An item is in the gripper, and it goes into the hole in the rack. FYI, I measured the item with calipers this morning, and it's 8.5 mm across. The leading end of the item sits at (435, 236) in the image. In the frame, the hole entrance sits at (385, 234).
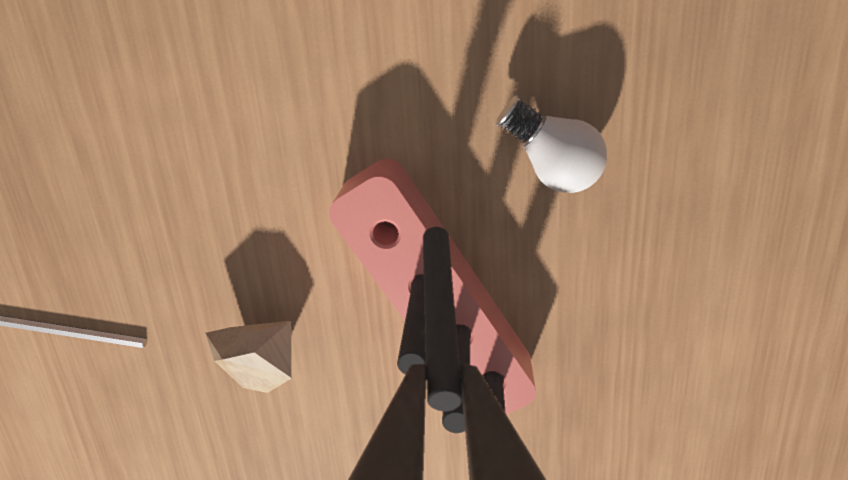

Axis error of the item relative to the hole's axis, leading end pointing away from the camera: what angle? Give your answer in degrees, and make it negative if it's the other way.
-13
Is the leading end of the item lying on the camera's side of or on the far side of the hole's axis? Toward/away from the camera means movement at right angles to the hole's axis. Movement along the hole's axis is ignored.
camera's side
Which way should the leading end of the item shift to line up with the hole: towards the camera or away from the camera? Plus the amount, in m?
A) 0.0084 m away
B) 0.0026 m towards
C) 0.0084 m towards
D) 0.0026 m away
A
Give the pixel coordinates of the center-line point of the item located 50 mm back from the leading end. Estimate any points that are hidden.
(442, 356)
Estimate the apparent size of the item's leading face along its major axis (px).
23 px
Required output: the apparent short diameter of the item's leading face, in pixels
18 px
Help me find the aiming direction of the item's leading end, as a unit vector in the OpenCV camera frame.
[-0.02, -0.62, 0.79]
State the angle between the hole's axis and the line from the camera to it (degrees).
24°
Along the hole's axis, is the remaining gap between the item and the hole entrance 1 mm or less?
no
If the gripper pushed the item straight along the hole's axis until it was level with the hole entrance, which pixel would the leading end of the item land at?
(437, 223)
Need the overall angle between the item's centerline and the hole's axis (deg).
15°
